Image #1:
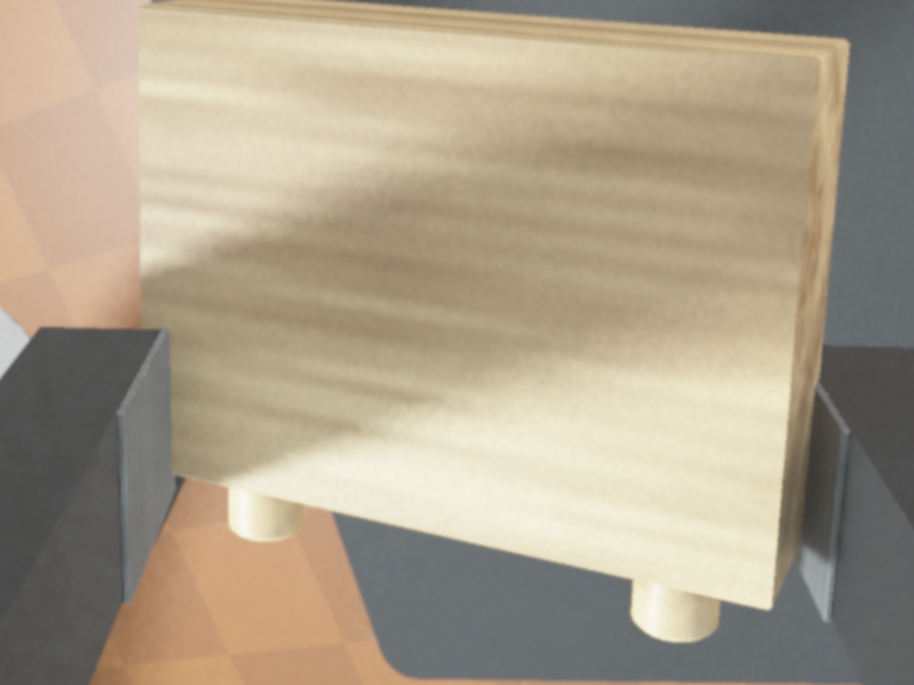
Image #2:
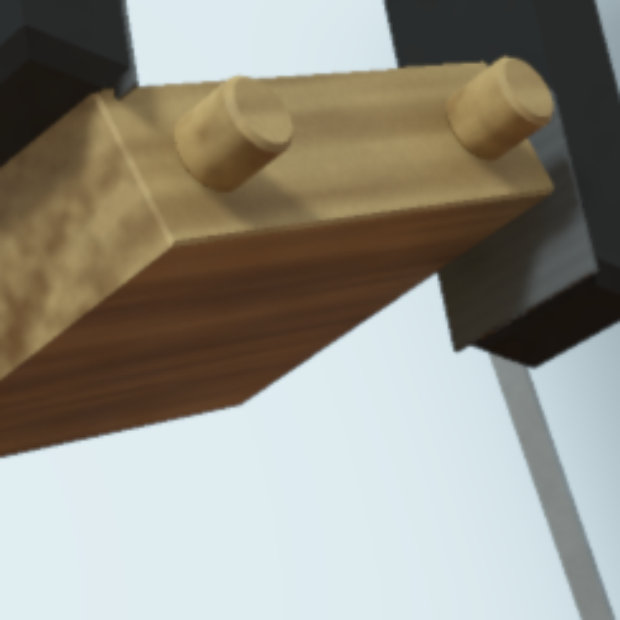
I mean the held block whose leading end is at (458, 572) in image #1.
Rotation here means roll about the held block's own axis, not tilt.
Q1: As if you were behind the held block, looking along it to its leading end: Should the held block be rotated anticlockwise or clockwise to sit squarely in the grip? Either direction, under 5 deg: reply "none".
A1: Anticlockwise
